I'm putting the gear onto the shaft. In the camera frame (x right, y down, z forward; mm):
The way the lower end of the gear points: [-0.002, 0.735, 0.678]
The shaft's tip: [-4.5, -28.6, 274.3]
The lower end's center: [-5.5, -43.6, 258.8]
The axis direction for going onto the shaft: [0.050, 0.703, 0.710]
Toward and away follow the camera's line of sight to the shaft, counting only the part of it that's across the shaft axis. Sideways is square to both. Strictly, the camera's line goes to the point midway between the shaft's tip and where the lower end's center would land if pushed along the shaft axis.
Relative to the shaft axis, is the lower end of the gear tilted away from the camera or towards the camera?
Towards

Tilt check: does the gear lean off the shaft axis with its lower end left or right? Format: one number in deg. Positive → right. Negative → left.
-3.2

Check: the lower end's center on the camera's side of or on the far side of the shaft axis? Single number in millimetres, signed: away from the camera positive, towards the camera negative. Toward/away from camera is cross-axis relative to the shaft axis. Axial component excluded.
-0.3
